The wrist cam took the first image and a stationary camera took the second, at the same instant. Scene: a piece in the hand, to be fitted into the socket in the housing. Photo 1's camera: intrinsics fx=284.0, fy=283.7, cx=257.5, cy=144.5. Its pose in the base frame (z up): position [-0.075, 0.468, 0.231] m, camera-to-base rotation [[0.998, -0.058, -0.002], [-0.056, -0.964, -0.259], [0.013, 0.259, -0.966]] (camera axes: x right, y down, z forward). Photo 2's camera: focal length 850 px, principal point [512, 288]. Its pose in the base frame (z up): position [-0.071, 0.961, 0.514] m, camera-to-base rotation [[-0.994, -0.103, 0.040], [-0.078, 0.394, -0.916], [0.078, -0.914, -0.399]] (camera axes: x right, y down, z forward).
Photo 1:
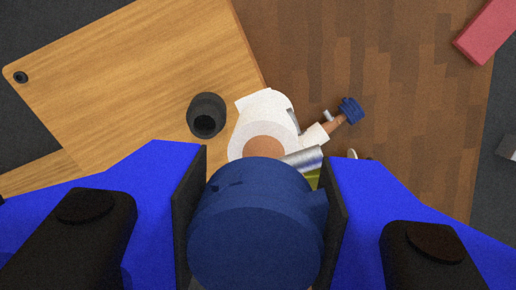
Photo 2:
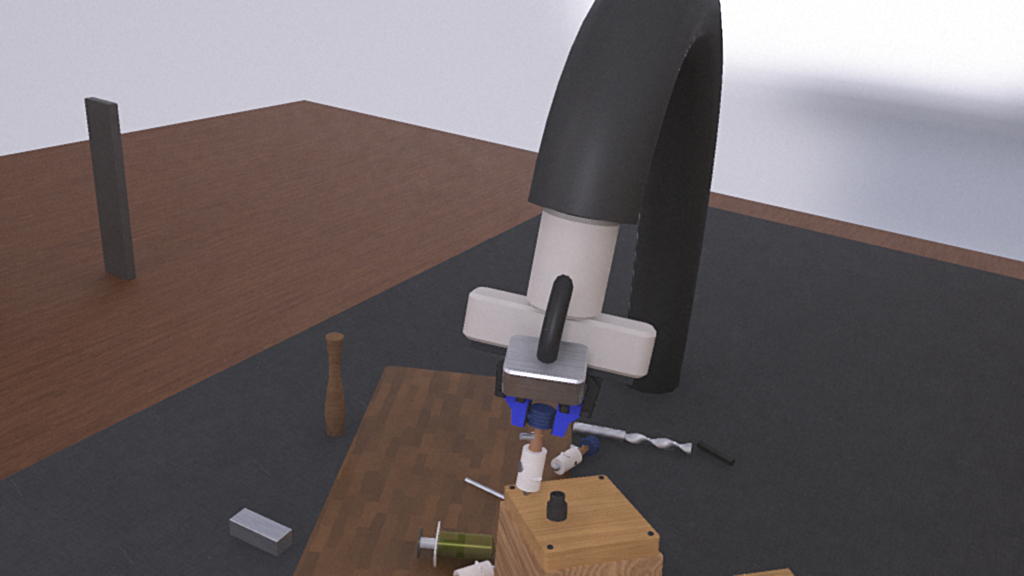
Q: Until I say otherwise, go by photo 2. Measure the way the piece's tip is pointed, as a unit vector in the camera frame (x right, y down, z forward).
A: [-0.17, 0.95, 0.25]

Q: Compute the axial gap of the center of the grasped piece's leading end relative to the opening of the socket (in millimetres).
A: 0.4

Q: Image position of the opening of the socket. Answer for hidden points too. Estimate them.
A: [557, 493]

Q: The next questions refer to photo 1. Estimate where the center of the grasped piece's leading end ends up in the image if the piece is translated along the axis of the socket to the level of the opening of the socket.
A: [268, 108]

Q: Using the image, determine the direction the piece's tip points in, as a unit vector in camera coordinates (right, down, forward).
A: [0.06, -0.41, 0.91]

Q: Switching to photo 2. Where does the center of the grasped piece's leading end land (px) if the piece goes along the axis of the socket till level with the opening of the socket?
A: [526, 495]

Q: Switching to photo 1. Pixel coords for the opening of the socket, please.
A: [204, 125]

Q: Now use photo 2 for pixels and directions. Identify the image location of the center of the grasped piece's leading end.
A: [526, 494]

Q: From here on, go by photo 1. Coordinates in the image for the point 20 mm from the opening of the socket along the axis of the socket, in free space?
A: [199, 150]

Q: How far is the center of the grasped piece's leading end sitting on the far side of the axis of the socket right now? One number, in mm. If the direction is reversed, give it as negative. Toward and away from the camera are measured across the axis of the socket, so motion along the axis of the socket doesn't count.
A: -5.2

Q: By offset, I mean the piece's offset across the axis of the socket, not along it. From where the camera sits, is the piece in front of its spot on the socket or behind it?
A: in front

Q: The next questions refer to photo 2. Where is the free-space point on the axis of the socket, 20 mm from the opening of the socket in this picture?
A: [558, 468]

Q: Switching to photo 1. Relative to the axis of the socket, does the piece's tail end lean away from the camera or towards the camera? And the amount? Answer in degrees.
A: 1 deg towards

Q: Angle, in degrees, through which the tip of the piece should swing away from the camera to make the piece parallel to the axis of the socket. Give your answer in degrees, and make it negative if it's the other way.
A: -1

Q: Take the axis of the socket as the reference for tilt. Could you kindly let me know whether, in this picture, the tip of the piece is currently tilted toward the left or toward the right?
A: The tip is tilted toward the right.

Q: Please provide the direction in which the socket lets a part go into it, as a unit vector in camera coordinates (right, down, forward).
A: [-0.09, -0.42, 0.90]

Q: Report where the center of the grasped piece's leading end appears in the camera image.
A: [268, 108]

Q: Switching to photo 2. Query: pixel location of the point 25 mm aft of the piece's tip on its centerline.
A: [532, 463]

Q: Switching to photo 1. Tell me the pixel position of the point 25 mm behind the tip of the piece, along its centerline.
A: [265, 136]

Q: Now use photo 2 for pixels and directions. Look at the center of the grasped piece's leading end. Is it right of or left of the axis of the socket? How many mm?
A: 22.9 mm left

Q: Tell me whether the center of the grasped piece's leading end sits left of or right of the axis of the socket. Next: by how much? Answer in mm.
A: 22.9 mm left
